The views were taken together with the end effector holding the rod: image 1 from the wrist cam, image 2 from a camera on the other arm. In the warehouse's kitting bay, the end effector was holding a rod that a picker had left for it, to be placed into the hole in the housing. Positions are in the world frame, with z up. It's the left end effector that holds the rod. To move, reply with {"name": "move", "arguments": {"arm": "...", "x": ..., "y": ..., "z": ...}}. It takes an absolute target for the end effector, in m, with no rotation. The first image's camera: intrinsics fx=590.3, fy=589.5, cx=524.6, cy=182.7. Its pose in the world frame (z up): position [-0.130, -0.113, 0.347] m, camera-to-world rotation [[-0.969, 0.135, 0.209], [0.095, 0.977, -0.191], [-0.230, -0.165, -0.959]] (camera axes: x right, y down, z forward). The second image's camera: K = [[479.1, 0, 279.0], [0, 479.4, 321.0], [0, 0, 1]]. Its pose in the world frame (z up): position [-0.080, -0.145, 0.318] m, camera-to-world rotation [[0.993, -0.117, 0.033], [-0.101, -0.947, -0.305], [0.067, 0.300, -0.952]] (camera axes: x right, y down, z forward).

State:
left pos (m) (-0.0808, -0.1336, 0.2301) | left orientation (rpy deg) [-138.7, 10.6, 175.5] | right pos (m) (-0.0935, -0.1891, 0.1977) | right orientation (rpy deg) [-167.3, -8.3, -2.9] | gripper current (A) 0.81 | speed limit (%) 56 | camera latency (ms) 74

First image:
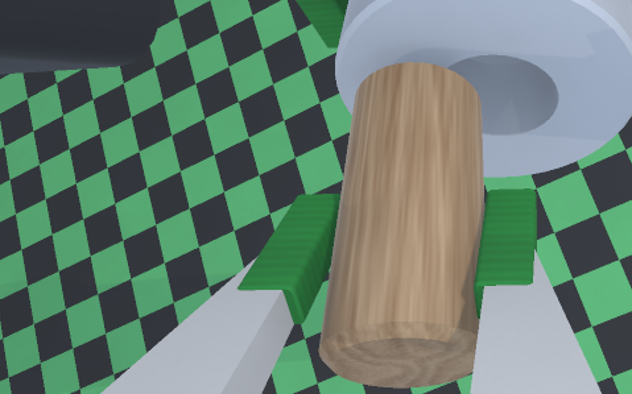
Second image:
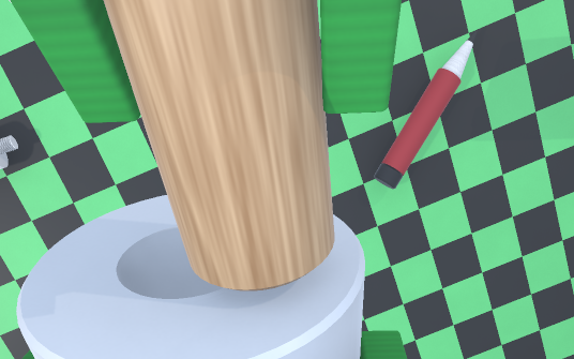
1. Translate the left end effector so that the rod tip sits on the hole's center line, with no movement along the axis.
{"name": "move", "arguments": {"arm": "left", "x": -0.0974, "y": -0.1305, "z": 0.2223}}
